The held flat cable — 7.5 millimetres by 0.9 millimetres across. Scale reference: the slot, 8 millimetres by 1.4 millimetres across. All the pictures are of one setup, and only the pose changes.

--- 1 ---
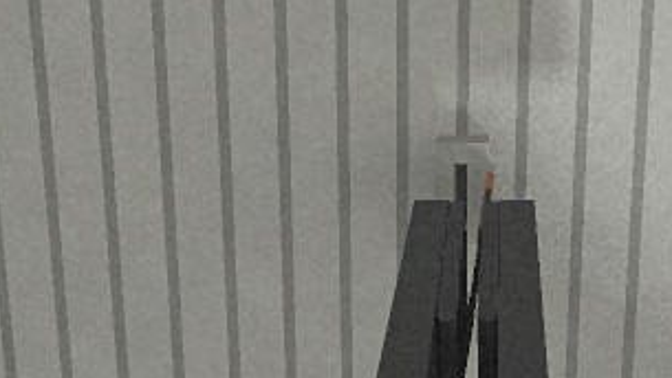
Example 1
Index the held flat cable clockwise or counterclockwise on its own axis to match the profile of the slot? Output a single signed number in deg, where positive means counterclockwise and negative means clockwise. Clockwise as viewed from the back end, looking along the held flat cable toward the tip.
+9
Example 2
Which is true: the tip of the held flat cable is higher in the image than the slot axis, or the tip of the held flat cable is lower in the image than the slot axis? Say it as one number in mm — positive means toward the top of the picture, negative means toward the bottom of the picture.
+0.8
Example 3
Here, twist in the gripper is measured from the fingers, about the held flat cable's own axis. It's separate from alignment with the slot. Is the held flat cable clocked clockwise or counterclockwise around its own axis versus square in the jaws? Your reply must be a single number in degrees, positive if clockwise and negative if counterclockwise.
+9
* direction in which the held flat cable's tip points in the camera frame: [0.03, -0.38, 0.93]

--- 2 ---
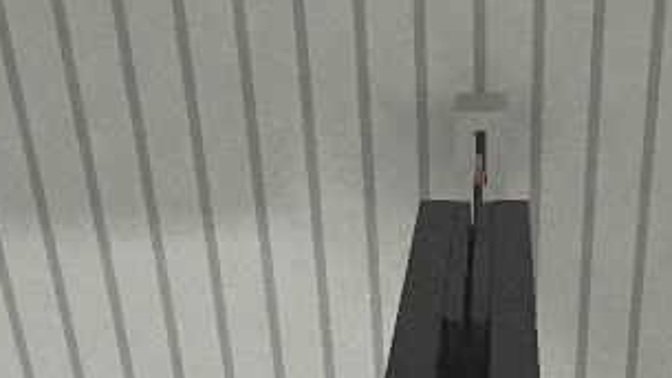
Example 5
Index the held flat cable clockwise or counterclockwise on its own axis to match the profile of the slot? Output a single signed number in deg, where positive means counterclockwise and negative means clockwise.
+1
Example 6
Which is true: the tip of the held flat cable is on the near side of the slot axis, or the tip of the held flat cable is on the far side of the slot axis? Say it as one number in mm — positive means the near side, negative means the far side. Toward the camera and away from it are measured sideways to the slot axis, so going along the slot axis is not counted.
-0.1
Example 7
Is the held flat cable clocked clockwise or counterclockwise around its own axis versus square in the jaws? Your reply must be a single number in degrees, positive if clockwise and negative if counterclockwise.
0
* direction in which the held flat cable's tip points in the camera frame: [0.00, -0.43, 0.90]

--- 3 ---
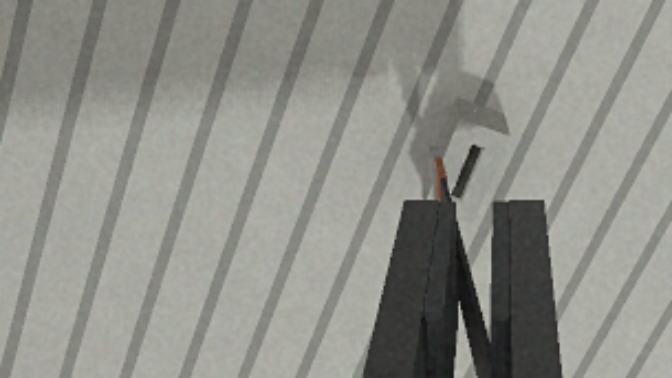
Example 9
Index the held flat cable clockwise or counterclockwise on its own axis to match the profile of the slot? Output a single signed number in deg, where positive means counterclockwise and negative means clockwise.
-22
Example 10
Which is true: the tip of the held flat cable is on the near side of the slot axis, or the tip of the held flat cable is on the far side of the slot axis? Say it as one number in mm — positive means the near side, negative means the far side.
+1.7
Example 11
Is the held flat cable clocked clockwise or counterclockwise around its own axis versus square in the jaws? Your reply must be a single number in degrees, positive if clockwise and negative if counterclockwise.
0
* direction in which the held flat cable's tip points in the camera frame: [-0.17, -0.48, 0.86]

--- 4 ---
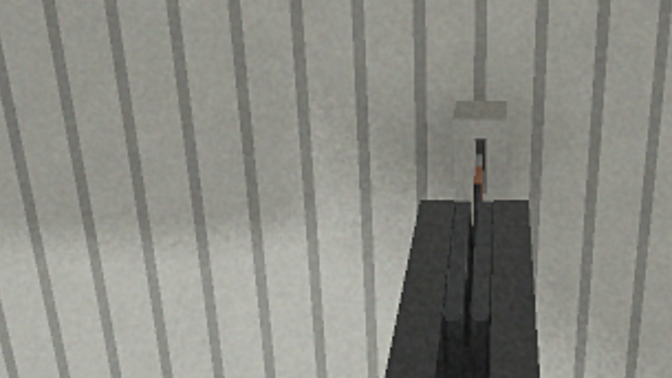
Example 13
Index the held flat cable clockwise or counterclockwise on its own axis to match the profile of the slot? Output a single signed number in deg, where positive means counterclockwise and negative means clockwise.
0
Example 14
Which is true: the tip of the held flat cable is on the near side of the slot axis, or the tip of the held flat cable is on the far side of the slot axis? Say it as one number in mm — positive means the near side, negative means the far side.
0.0
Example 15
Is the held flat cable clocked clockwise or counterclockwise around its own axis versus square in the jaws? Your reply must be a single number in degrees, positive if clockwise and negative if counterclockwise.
0
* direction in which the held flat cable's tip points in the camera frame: [0.00, -0.43, 0.90]

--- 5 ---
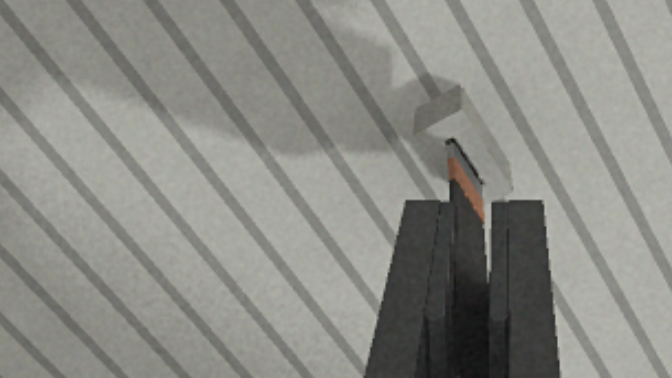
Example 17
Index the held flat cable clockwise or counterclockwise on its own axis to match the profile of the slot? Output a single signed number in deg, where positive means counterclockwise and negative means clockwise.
0
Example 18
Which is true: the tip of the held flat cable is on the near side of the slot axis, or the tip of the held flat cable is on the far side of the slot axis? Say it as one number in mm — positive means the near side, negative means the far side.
-0.1
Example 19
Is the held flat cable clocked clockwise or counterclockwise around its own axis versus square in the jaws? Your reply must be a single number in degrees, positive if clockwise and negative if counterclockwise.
-29
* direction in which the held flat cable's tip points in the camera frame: [-0.06, -0.51, 0.86]

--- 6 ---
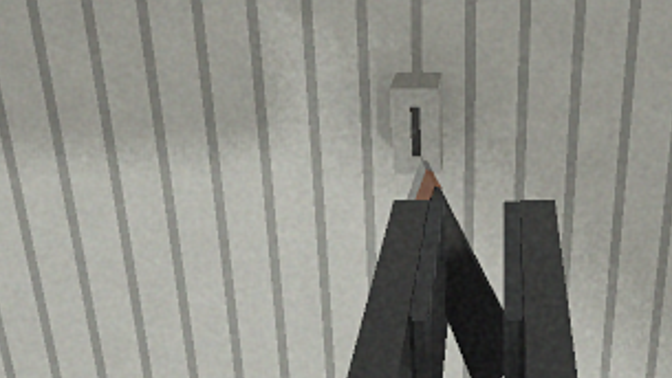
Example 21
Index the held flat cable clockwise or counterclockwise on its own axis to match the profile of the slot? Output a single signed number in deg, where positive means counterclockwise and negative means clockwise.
+22
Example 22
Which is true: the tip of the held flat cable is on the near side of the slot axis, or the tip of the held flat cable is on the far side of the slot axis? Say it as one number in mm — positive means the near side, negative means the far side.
+0.5
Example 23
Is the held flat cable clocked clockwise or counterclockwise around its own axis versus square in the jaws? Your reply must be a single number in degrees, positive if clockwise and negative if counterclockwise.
+21
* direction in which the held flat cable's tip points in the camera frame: [-0.24, -0.40, 0.89]

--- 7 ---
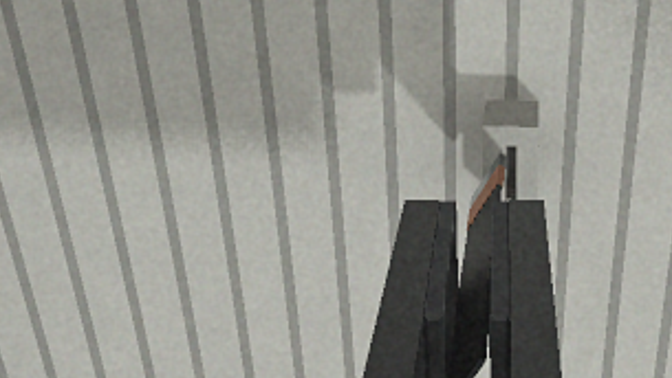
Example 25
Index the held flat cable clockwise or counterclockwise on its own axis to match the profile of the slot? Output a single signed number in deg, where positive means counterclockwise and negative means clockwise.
+31
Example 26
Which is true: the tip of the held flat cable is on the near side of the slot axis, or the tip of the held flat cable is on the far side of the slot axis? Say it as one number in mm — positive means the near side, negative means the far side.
-0.3
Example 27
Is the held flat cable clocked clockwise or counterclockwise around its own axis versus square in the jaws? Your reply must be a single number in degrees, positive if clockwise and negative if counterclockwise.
+31
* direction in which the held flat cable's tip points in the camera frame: [0.04, -0.45, 0.89]
